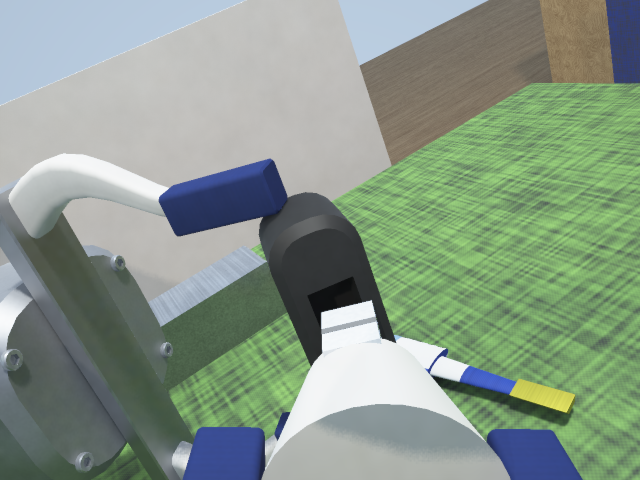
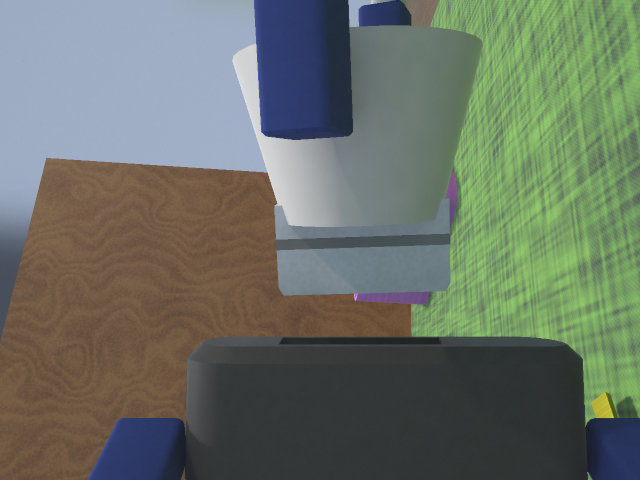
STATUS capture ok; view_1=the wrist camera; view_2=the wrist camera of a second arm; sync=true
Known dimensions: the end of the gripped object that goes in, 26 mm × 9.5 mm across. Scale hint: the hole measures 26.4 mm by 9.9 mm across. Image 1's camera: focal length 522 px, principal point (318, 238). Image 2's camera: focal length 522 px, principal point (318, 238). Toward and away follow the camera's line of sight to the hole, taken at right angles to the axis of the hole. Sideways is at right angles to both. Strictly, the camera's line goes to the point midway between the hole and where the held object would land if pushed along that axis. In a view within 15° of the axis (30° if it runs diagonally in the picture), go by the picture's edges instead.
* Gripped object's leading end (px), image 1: (362, 360)
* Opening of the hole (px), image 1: (350, 338)
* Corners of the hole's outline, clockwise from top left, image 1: (307, 295), (353, 276), (389, 377), (347, 395)
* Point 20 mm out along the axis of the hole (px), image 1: (381, 396)
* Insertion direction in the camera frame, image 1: [-0.22, -0.33, 0.92]
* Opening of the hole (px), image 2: (363, 340)
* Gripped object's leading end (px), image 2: (363, 287)
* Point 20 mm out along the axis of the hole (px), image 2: (362, 216)
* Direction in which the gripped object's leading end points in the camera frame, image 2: [0.04, 0.99, 0.12]
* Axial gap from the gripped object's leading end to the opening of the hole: 8.6 mm
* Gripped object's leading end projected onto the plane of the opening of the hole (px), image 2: (363, 340)
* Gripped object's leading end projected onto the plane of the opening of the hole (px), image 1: (350, 338)

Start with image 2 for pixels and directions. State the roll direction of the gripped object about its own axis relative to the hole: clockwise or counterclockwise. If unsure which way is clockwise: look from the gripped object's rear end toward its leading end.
Clockwise

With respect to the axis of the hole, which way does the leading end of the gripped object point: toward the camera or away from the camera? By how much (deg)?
12.0° away

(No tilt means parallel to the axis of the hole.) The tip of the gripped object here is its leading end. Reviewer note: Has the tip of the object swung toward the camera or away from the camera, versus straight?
The tip has swung 12.0° away from the camera.

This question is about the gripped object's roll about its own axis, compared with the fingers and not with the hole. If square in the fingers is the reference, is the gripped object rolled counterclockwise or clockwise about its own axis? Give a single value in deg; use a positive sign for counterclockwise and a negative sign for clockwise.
15.9

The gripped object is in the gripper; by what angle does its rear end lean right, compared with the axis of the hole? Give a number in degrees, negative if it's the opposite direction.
-1.5

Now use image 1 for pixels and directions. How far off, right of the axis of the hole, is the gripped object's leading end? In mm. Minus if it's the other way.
-0.1
